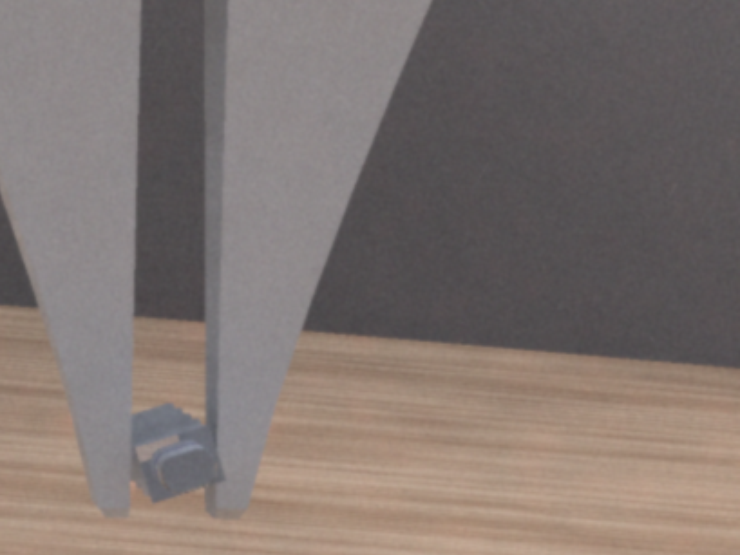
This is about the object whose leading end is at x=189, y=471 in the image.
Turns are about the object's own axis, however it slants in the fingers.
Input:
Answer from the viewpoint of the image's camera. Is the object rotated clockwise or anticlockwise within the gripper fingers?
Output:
anticlockwise
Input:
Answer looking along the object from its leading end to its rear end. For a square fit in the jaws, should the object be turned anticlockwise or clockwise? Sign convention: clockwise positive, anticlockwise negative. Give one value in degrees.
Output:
18
